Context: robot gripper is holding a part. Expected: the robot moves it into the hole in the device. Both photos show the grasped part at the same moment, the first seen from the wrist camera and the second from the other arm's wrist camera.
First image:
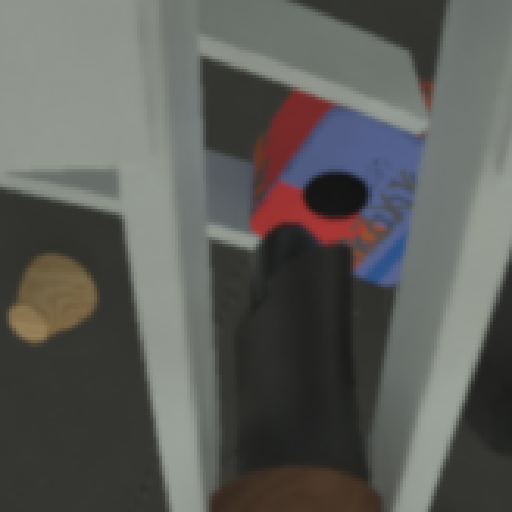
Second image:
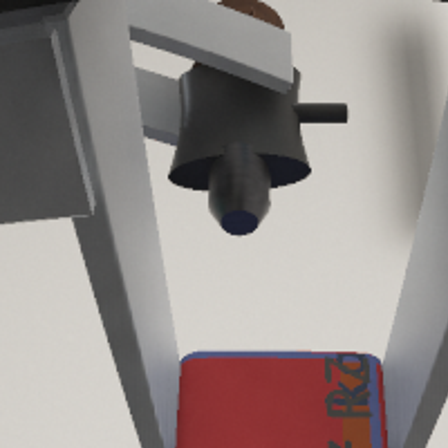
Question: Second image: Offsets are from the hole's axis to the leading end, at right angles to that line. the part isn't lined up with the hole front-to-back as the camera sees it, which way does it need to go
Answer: back, away from the camera

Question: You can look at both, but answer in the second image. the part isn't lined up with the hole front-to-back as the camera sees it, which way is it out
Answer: forward, toward the camera

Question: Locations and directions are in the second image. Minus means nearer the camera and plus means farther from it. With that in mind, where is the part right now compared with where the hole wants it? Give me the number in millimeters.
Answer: -14.5 mm

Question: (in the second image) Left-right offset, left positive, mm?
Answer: 8.9 mm

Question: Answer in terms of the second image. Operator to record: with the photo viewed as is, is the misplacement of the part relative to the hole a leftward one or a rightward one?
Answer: Leftward

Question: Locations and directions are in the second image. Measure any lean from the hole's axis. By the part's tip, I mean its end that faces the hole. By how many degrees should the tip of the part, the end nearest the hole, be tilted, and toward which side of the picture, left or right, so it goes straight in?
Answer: 2° to the left

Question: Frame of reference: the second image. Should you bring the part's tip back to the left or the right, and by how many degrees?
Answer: The left, 2°

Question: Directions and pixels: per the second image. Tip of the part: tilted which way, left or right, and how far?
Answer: 2° to the right
